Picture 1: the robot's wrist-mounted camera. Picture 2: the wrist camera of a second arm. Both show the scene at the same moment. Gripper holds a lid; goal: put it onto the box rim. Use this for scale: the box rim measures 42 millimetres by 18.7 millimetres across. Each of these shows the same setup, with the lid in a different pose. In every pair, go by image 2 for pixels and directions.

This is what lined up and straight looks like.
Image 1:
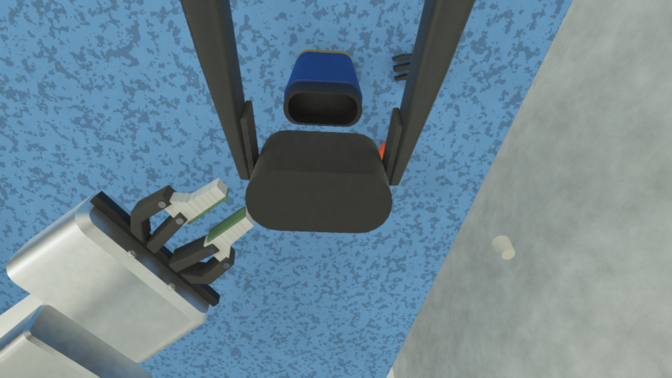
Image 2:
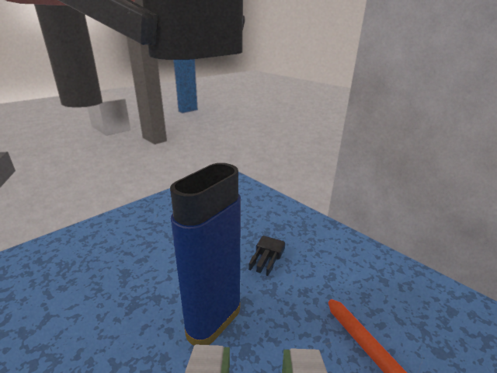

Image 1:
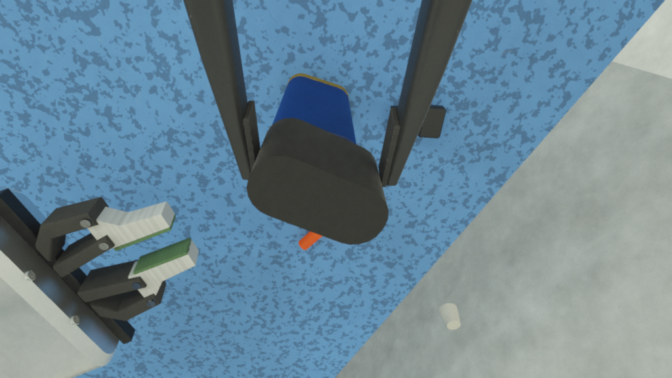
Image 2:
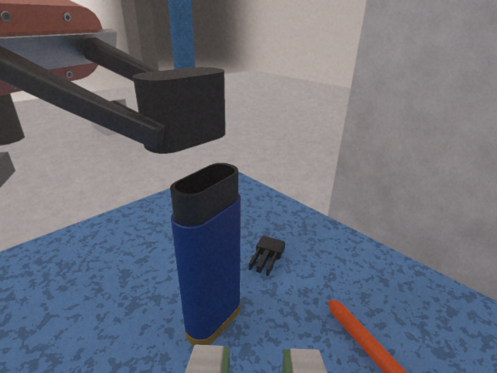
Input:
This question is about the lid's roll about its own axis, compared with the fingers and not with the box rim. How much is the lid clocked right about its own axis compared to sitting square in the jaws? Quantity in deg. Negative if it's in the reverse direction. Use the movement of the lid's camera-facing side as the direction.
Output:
-23
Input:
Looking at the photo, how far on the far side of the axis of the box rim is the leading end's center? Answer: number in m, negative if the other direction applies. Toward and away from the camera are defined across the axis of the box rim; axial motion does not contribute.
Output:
0.010

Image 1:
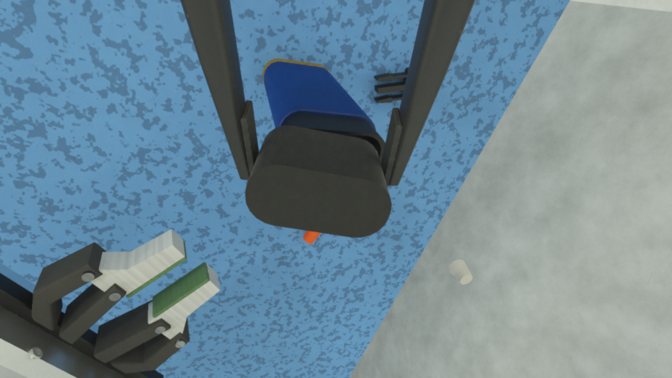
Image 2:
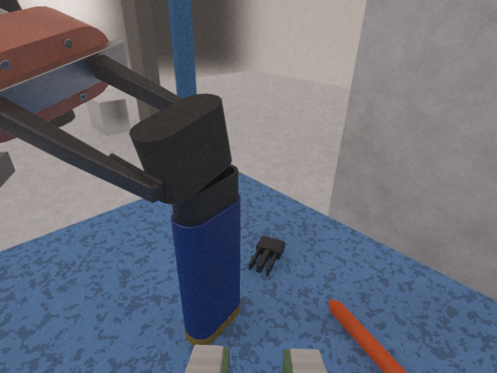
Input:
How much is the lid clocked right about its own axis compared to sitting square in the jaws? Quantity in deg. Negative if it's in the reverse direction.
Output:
-8
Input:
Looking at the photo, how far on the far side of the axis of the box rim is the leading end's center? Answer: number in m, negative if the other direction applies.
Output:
-0.006

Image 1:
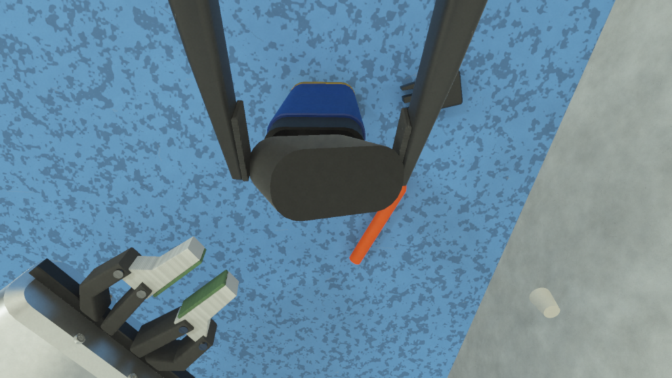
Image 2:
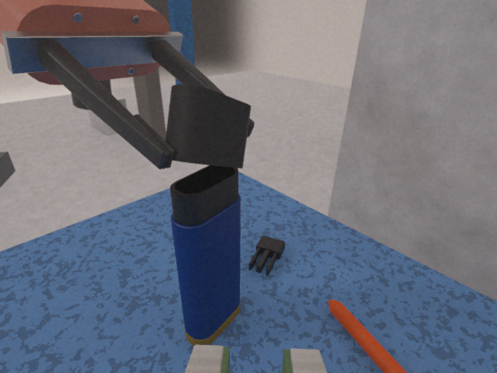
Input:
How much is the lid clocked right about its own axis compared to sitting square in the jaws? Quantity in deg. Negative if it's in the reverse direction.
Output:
2
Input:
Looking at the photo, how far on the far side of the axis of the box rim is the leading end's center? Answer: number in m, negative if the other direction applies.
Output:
-0.004

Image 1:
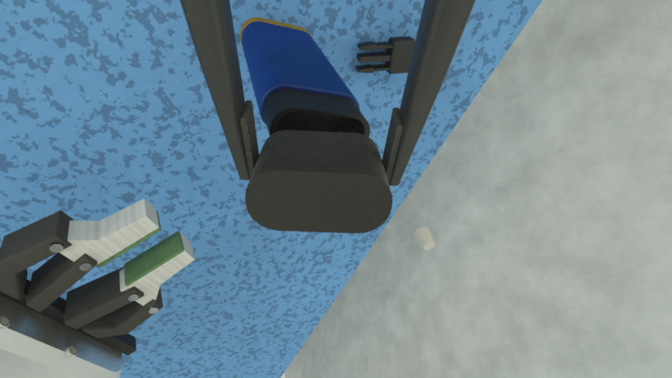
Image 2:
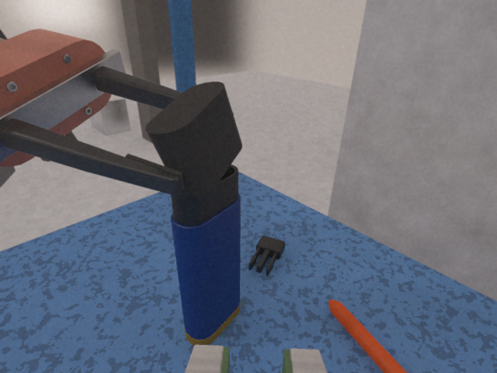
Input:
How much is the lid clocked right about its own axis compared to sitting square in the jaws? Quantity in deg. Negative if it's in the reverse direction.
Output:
0
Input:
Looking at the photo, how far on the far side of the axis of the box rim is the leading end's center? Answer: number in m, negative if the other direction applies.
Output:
-0.005

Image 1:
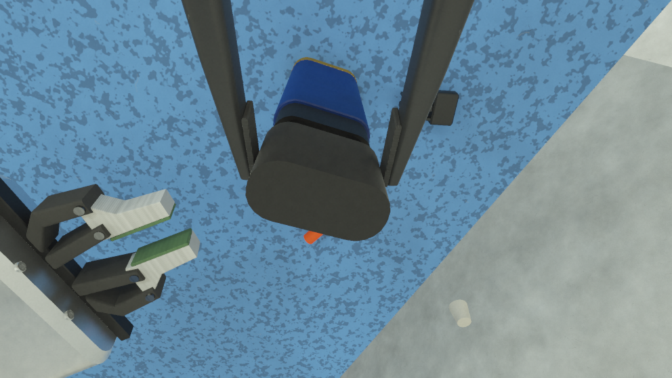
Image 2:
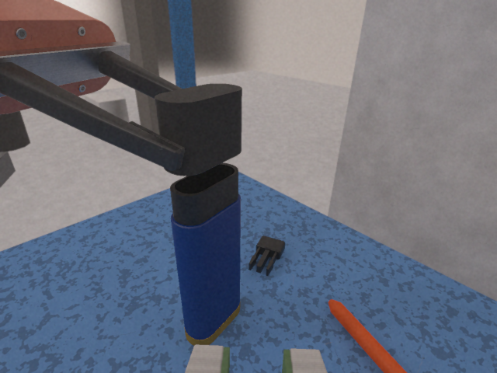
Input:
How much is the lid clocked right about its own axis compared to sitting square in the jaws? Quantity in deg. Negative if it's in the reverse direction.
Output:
-15
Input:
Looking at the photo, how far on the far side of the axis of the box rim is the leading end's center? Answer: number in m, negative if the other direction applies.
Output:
0.000
